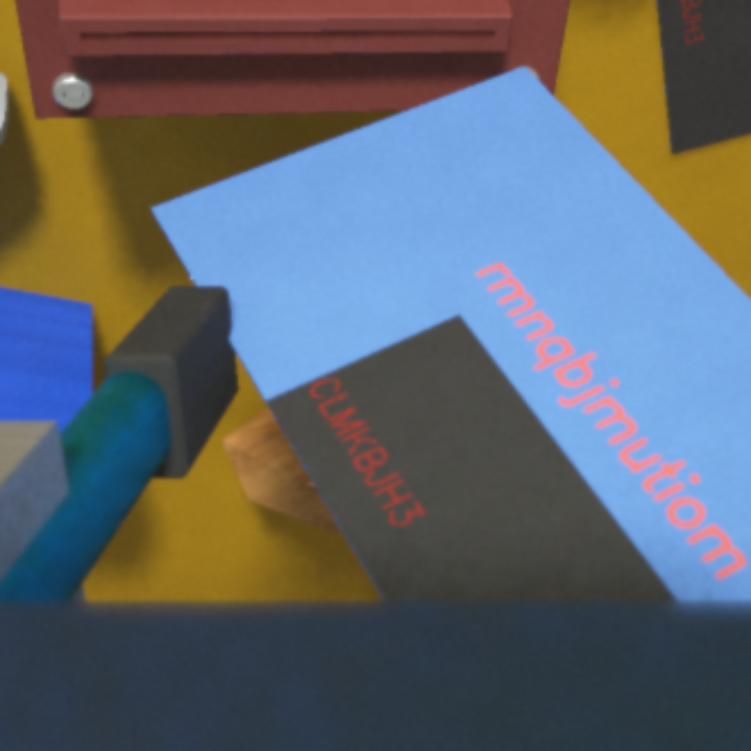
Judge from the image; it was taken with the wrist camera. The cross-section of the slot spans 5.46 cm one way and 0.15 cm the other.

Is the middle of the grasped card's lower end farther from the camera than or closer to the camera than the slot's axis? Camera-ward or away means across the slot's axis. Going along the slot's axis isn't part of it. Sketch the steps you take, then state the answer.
Tip at (347, 135), slot at (296, 36)
Gap along the axis ≈ 13.4 mm
Pushed straight in, it lands at (335, 73)
Its miss has a component of 43.0 px farther from the camera
Scale that way ≈ 6.08 px/mm
Offset = 43.0 / 6.08 = 7.1 mm
So: Farther
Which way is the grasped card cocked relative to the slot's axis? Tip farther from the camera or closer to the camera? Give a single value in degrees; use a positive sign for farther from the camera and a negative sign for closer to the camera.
1
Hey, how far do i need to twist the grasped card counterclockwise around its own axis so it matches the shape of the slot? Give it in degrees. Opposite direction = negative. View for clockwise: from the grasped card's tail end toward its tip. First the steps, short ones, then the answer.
Across its tip, its midline runs from (162, 205) to (515, 71)
Matched to the slot, that would run from (156, 179) to (514, 96)
So it's rolled about 10° counterclockwise
So: -10
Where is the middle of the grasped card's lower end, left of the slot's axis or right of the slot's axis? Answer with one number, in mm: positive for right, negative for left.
4.2
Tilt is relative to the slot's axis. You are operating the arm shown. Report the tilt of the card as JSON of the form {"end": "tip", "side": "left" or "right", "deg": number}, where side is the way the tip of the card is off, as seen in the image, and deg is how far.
{"end": "tip", "side": "left", "deg": 18}
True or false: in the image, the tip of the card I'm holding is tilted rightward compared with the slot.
False
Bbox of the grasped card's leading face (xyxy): [161, 68, 515, 208]
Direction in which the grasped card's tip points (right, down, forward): [-0.53, -0.64, 0.56]
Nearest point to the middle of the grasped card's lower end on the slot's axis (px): (307, 97)
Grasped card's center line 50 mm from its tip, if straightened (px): (405, 428)
